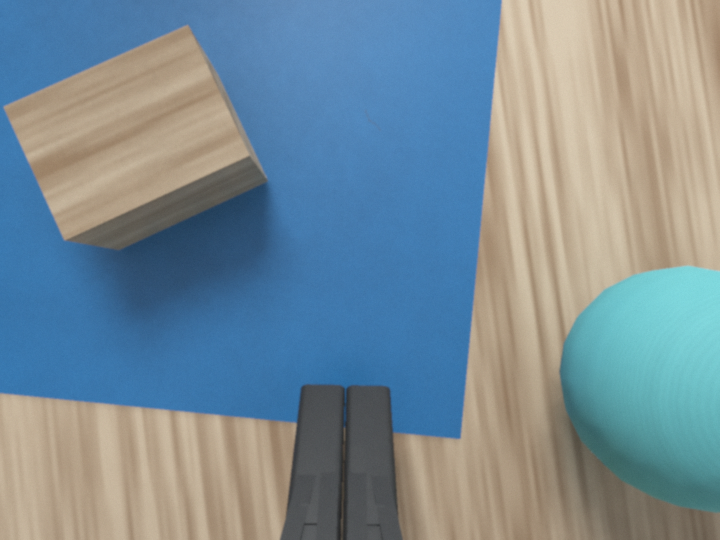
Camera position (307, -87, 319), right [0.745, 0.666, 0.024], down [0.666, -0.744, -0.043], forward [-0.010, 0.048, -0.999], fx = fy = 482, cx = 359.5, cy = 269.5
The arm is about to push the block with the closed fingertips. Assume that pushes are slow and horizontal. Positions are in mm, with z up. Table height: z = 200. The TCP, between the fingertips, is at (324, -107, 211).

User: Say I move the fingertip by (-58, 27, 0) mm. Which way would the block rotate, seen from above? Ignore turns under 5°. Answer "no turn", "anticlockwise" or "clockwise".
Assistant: anticlockwise
